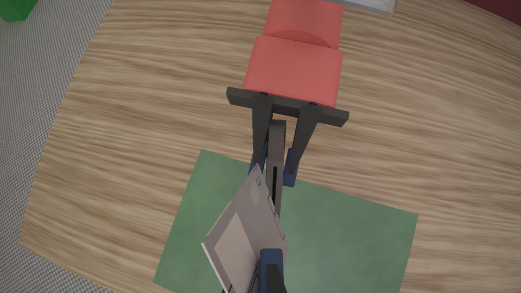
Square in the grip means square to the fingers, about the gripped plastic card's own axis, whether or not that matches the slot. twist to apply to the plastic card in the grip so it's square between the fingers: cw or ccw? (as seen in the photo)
cw
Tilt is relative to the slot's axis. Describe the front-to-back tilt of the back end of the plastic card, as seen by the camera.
Leaning toward the camera
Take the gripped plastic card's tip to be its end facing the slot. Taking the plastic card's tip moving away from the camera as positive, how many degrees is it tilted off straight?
21.3°
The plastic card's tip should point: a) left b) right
a
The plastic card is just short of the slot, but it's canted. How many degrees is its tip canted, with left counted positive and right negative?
-7.0°
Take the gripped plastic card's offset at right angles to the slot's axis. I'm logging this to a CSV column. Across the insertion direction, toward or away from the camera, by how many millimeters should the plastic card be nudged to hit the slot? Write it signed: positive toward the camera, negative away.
-8.6
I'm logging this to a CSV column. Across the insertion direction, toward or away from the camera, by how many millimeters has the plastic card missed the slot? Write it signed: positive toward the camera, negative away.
8.6
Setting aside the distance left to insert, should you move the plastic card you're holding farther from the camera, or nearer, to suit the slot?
Farther
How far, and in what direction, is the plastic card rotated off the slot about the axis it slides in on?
23.5 degrees counterclockwise
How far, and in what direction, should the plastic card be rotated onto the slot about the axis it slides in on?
23.5 degrees clockwise
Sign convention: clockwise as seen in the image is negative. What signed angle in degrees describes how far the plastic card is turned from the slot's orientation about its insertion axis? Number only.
23.5
